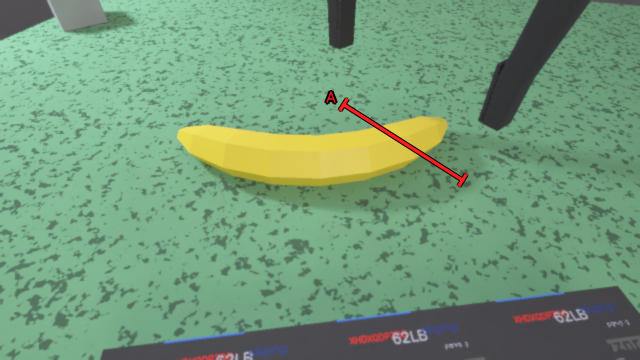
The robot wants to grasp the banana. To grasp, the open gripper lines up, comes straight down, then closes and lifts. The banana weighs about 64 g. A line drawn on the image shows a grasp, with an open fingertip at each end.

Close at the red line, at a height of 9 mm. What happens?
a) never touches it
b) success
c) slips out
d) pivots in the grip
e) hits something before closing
b
